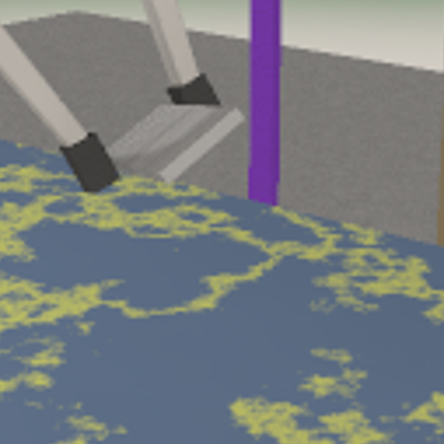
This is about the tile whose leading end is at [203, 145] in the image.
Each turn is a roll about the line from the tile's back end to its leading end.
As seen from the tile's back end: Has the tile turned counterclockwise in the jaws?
No
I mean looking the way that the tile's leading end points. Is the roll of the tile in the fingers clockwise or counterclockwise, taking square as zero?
Clockwise
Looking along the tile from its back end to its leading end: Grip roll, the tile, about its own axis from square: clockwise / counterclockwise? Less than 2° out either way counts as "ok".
Clockwise
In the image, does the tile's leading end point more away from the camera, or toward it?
Toward
